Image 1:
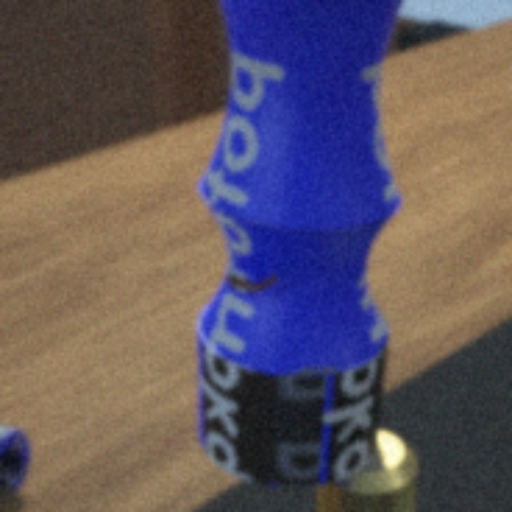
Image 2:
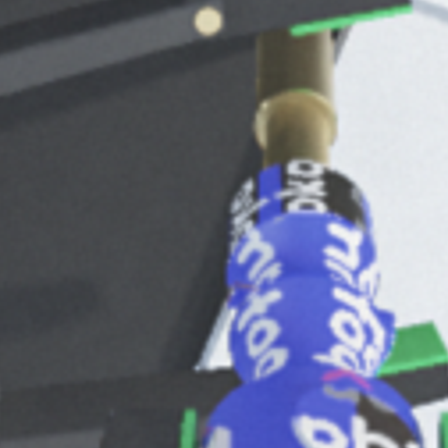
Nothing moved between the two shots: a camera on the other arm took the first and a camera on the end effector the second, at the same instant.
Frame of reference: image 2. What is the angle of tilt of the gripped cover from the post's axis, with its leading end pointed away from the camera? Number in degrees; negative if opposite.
-2
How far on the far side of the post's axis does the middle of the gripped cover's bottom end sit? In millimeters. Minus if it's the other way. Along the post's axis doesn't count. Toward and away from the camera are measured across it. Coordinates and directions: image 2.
-11
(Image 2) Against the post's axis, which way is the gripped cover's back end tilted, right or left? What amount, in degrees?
Right, 1°
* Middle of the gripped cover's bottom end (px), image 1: x=289, y=434
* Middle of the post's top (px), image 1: x=368, y=450
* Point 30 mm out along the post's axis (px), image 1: x=380, y=236
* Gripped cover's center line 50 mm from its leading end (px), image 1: x=308, y=39
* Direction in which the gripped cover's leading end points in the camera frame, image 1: [-0.10, 0.83, 0.54]
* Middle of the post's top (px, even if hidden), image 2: x=299, y=278
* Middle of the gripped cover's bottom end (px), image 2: x=301, y=224
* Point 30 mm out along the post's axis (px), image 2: x=301, y=380
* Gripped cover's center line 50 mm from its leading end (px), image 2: x=310, y=413
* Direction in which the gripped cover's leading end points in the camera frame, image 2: [-0.02, -0.48, 0.88]
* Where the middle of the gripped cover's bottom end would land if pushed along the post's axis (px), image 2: x=301, y=222
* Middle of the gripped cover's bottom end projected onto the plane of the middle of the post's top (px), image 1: x=289, y=438
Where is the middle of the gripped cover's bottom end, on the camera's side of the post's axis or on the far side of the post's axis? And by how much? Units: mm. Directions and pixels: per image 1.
Far side, 2 mm
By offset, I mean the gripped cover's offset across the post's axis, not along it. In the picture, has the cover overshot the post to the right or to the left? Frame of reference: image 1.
It has overshot to the left.
